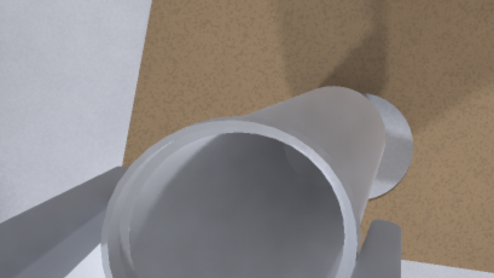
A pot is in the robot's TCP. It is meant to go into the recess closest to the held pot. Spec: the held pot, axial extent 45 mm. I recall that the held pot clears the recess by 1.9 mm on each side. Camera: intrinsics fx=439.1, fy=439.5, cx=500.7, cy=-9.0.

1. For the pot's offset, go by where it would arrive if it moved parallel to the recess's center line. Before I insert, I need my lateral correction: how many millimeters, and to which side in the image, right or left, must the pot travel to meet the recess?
4.0 mm, right
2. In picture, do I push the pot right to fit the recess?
Yes
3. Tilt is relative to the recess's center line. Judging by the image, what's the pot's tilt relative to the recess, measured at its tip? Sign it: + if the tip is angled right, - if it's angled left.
1.7°
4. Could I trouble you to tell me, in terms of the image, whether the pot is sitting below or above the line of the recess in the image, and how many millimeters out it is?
Above, 5.5 mm
